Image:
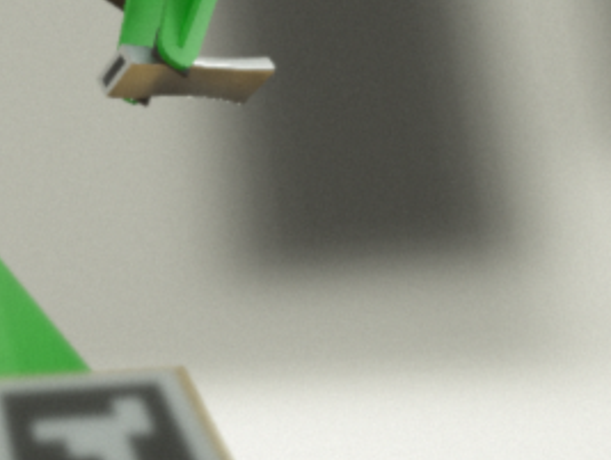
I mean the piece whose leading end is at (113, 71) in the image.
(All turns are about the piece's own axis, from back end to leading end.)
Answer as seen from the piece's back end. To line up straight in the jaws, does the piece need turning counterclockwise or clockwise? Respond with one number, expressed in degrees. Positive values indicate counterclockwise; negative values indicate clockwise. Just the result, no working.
13

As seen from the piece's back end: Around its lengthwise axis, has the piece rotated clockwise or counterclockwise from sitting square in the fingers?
clockwise

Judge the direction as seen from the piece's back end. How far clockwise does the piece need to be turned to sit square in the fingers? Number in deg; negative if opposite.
-13

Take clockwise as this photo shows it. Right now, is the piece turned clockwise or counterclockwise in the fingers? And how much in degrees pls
counterclockwise, 13 degrees

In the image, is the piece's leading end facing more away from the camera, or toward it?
toward
